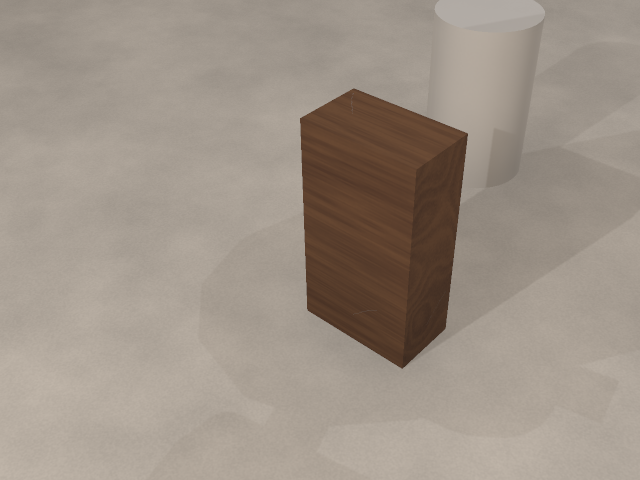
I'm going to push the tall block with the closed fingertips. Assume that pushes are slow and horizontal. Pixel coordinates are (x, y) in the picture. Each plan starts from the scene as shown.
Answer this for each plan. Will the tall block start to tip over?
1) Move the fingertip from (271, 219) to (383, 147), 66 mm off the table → Yes
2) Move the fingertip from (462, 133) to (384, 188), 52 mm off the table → Yes
